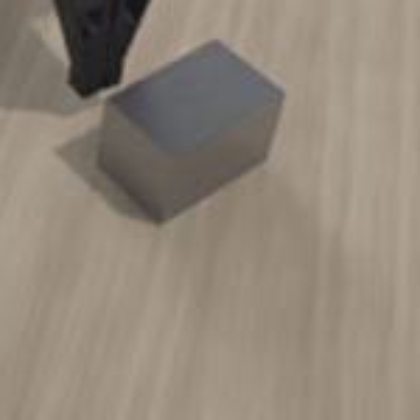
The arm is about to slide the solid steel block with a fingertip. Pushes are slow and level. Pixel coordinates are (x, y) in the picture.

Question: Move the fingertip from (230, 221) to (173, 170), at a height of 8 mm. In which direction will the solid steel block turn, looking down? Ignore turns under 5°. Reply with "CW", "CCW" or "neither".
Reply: CW
